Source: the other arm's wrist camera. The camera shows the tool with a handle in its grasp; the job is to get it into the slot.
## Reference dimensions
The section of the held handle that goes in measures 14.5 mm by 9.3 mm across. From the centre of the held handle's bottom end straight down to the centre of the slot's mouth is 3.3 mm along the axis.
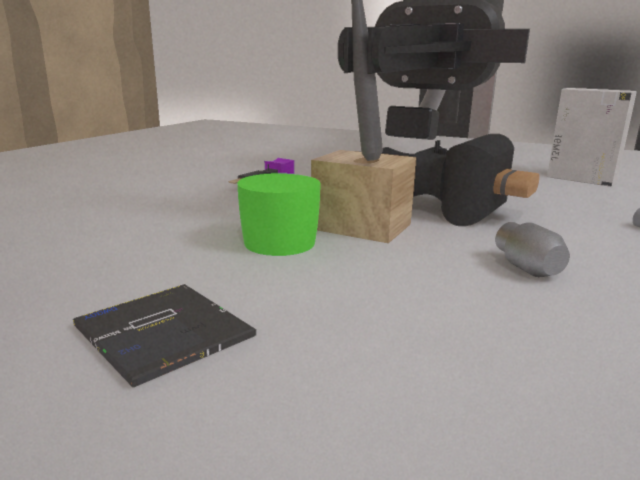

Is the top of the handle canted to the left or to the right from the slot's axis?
Left
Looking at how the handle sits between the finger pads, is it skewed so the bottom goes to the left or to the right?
Right
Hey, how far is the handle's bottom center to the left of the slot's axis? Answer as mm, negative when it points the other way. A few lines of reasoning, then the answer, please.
Bottom at (373, 159), slot at (366, 160)
Gap along the axis ≈ 3.3 mm
Pushed straight in, it lands at (372, 165)
Its miss has a component of 6.6 px to the right
Scale that way ≈ 1.86 px/mm
Offset = 6.6 / 1.86 = 3.5 mm
So: -3.5
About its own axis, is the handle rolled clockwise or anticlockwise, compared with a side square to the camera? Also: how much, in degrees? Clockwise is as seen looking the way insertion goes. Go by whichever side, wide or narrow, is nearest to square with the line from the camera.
Clockwise, 22°
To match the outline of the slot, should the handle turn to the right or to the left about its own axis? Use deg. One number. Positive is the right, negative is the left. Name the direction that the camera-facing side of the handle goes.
-1
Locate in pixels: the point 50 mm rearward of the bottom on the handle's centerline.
(362, 59)
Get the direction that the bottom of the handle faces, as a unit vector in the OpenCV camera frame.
[0.13, 0.96, 0.25]
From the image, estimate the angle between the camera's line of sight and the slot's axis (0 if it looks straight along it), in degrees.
79°
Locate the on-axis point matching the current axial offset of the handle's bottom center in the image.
(366, 154)
